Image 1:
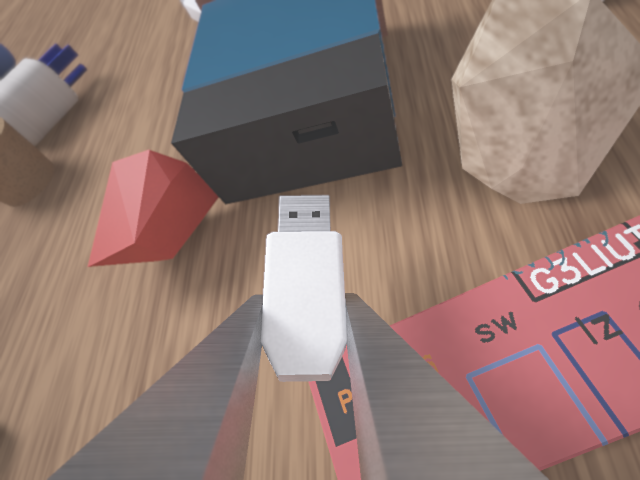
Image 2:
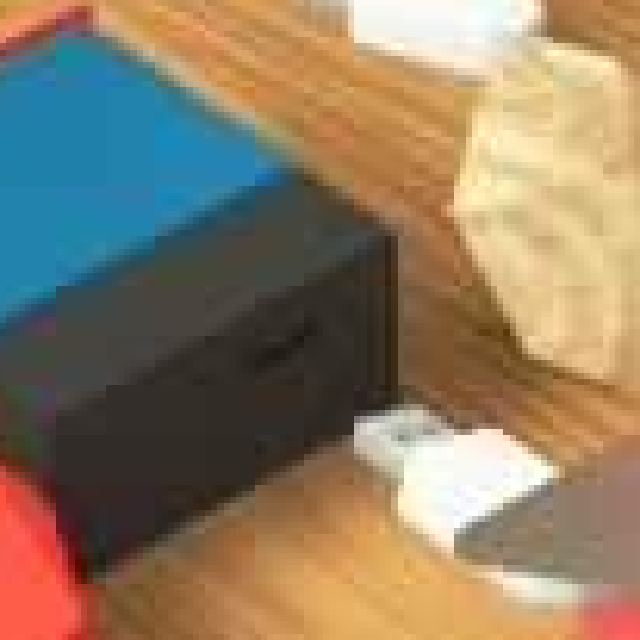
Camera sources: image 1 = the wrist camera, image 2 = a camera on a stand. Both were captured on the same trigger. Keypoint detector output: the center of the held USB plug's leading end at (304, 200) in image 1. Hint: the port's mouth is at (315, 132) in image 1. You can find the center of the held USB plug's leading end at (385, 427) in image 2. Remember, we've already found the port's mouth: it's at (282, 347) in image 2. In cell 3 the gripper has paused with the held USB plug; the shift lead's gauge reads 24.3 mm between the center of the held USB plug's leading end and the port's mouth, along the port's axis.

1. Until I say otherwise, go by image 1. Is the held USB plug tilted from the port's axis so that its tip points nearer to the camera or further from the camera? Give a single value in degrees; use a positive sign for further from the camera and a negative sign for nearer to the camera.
0
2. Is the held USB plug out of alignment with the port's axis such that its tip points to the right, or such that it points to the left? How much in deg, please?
0°
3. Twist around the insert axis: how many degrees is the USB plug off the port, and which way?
18°, clockwise
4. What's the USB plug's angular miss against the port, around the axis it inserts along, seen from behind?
18 degrees clockwise
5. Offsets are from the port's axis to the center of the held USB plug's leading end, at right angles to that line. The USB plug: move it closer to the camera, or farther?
Farther
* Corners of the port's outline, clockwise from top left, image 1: (291, 131), (334, 120), (339, 133), (297, 143)
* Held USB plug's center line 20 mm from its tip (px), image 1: (304, 274)
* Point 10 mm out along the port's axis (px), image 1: (316, 159)
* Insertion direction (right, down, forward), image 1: [-0.02, -0.86, 0.51]
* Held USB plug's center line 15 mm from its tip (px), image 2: (460, 480)
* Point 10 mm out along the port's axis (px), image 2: (329, 380)
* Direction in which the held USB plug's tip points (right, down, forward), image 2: [-0.63, -0.51, 0.59]
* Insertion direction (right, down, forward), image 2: [-0.63, -0.51, 0.59]
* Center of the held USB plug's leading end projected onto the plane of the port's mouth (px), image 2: (268, 345)
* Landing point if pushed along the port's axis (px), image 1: (304, 130)
